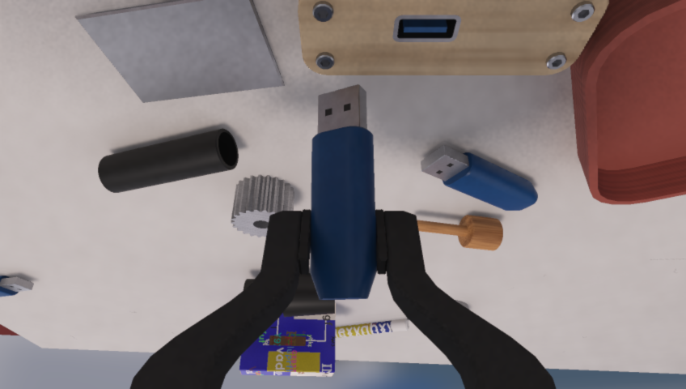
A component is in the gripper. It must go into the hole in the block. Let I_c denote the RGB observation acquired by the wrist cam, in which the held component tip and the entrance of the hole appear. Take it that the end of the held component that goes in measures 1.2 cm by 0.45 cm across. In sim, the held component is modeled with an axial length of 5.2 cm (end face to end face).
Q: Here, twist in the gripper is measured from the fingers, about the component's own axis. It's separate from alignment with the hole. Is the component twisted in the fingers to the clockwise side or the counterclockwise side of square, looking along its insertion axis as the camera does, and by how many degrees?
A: the counterclockwise side, 28 degrees

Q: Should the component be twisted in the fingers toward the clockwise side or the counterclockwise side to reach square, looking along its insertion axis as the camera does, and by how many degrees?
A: the clockwise side, 28 degrees

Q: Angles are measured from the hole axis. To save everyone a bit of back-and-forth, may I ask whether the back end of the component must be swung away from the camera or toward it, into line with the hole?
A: Toward

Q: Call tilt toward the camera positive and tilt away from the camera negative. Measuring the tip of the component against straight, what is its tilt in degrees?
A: +15°

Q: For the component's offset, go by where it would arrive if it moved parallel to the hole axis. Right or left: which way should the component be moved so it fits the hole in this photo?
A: right

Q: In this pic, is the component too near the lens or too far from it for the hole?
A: Too far

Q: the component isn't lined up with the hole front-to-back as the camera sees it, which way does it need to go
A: forward, toward the camera

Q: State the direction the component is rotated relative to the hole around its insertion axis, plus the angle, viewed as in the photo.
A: counterclockwise, 28°

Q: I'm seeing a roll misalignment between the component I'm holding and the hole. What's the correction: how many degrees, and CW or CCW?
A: 28° CW

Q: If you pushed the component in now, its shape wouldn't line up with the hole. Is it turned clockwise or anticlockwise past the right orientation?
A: It's turned anticlockwise past it.
